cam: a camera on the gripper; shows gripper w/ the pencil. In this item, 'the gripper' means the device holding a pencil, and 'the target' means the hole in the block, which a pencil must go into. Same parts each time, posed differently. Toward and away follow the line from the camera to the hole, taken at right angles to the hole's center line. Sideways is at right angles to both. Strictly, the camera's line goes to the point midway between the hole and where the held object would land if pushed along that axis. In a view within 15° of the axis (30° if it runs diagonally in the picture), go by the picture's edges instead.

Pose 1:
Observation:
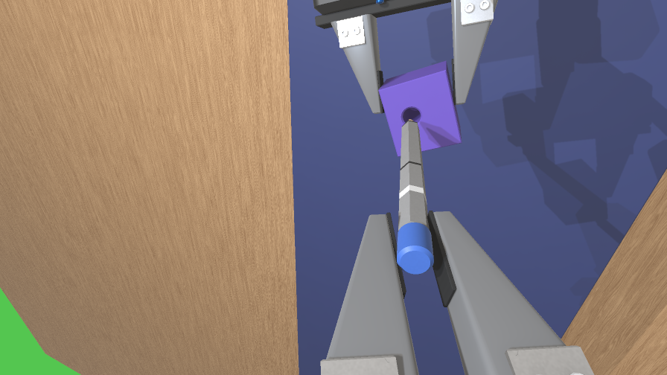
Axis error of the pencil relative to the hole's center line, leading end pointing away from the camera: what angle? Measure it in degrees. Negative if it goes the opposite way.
2
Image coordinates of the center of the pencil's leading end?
(410, 119)
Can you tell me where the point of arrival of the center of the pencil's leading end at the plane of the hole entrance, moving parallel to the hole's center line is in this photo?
(411, 114)
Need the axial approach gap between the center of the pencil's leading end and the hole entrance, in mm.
11.8 mm

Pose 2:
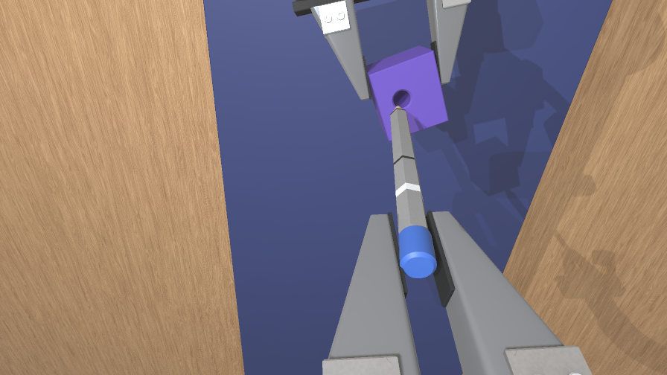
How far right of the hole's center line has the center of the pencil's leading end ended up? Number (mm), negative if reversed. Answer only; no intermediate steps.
-7.1
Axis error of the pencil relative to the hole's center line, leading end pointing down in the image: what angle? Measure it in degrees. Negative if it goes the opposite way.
-5
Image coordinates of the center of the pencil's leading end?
(397, 106)
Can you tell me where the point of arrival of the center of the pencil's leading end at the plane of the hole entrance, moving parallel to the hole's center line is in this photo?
(391, 98)
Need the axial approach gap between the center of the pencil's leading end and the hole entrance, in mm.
19.5 mm

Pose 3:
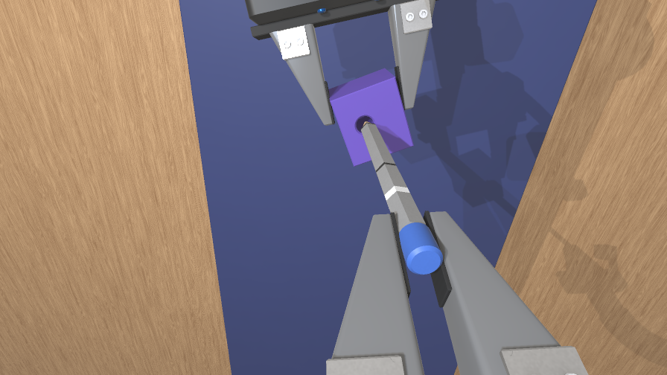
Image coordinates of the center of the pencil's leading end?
(365, 121)
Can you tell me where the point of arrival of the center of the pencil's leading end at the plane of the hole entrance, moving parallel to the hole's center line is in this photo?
(364, 119)
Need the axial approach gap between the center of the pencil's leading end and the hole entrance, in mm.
6.4 mm

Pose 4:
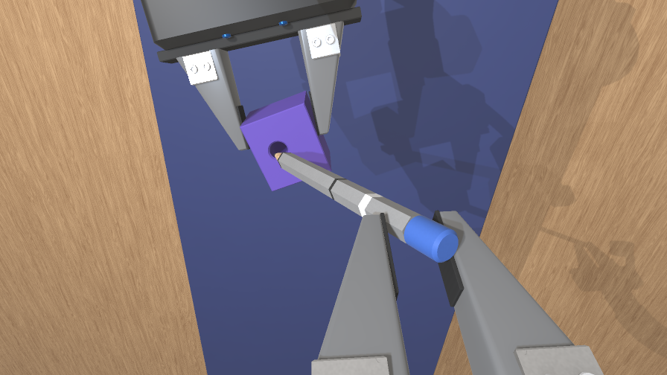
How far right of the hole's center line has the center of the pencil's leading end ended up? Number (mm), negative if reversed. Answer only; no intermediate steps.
-1.7
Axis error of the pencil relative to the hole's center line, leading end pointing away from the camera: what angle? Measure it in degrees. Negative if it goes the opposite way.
17
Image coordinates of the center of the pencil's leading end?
(274, 154)
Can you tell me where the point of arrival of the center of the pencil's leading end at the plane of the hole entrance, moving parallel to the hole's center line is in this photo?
(276, 148)
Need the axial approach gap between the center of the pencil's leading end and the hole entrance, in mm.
10.4 mm

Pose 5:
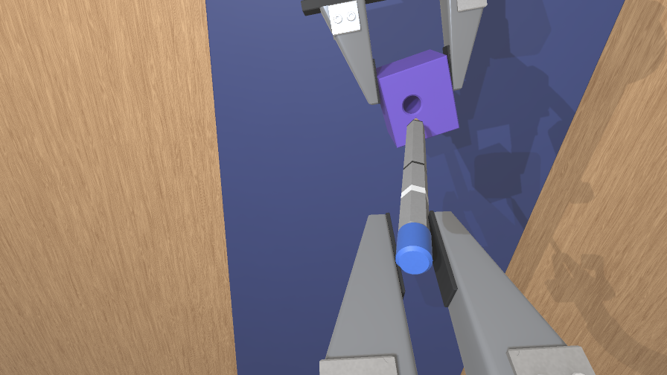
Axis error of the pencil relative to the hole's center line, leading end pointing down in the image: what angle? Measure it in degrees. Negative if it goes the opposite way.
-1
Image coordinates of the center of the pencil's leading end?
(415, 118)
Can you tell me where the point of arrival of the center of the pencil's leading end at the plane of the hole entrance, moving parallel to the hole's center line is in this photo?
(411, 114)
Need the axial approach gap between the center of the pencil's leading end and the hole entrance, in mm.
10.8 mm

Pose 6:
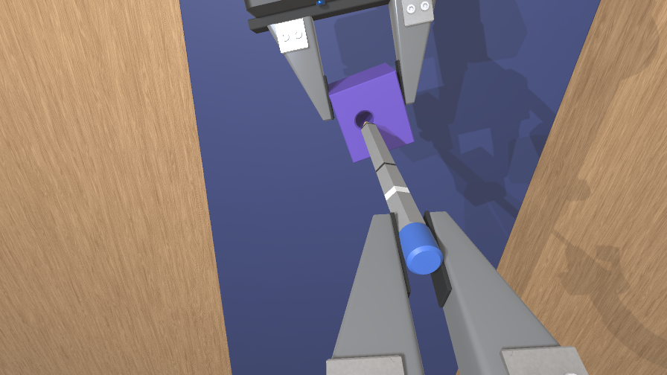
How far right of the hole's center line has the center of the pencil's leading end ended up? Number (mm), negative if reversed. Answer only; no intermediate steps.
0.0
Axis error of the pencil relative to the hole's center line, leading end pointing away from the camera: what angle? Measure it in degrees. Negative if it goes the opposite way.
0
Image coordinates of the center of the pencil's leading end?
(365, 121)
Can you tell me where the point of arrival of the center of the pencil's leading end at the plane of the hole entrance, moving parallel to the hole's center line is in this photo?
(365, 120)
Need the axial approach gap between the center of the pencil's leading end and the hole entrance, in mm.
2.9 mm

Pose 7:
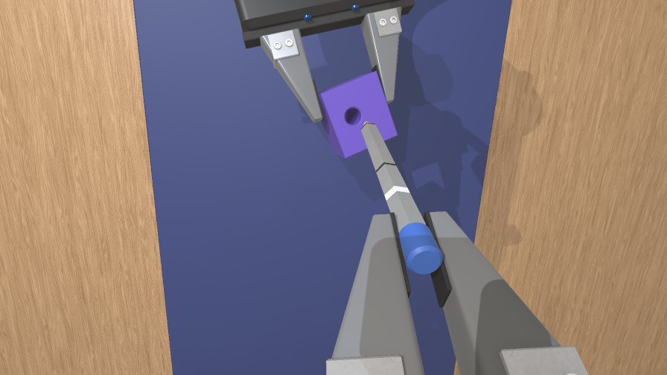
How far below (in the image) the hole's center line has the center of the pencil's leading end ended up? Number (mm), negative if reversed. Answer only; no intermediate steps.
2.7
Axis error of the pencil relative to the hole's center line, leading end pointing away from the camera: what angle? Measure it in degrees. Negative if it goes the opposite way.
10
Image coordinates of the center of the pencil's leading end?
(365, 121)
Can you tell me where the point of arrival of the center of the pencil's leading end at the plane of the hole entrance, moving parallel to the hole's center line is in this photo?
(353, 120)
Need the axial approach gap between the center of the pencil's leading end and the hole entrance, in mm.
26.7 mm

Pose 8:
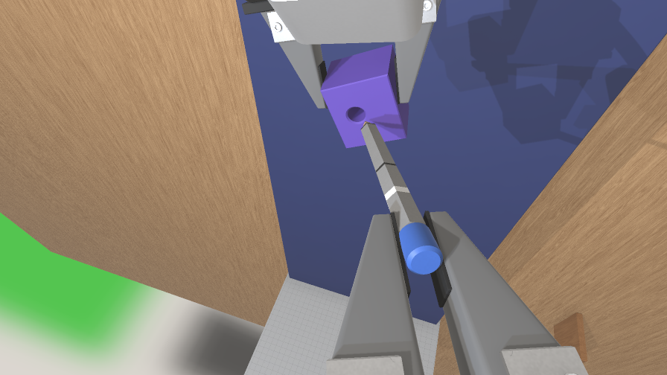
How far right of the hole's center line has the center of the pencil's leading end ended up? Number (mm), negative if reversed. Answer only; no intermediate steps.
6.6
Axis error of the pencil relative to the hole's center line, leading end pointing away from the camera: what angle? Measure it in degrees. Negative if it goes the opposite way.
23
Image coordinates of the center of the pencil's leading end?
(365, 121)
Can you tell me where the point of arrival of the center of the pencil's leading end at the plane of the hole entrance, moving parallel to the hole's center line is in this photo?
(366, 117)
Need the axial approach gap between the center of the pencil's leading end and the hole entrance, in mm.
4.9 mm
